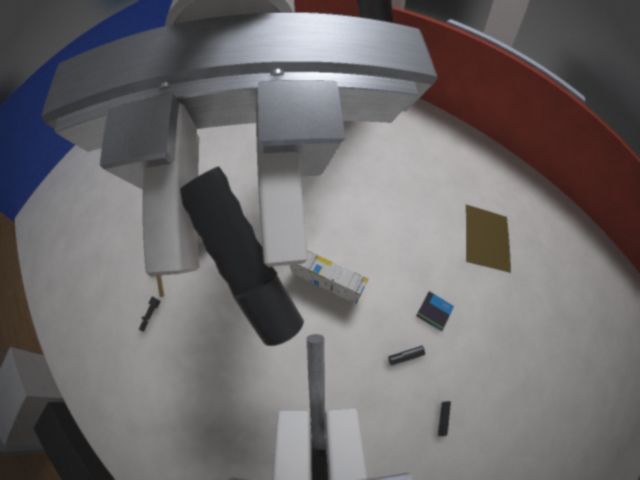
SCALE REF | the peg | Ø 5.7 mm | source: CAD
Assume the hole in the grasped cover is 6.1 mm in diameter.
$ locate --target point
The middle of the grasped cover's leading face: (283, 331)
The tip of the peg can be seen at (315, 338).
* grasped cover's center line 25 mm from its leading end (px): (240, 260)
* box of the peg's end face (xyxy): [306, 334, 324, 342]
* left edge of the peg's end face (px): (306, 338)
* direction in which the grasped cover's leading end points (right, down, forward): [0.43, 0.87, 0.23]
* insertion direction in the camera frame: [0.02, 0.99, 0.16]
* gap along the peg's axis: 4.0 mm
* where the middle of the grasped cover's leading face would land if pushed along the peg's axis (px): (284, 342)
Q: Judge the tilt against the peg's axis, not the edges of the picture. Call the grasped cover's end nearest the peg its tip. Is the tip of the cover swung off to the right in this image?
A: Yes.
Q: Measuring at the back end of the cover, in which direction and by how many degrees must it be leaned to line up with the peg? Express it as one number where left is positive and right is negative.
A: -25°
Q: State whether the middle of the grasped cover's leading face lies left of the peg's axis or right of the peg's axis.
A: left
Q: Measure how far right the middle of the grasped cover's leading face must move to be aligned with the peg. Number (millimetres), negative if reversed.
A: 9.6
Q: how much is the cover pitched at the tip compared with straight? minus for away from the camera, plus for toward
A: -3°
